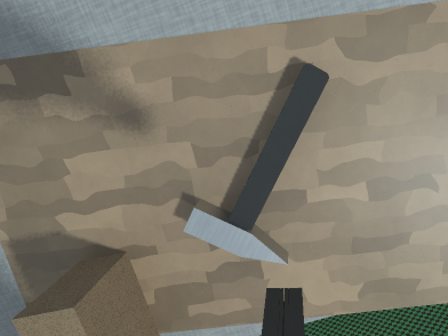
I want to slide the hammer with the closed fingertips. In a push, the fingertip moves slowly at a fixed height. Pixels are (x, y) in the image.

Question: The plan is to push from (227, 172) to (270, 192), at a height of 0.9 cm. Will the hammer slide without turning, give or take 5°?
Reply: No
